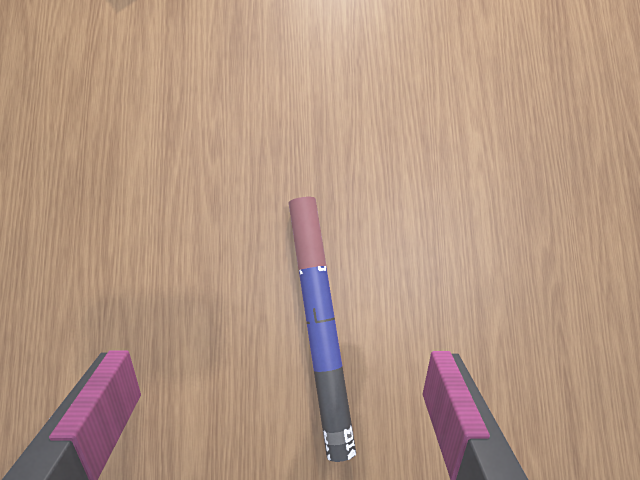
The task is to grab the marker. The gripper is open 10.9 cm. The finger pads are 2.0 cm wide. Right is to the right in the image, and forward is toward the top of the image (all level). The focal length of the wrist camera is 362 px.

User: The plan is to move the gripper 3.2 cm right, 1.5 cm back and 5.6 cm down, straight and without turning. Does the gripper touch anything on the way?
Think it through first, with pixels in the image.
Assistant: Path of the gripper's tip: (282, 373) to (350, 379)
Height above the table: 7.2 cm to 1.6 cm
Nothing is in the way.
Answer: No.
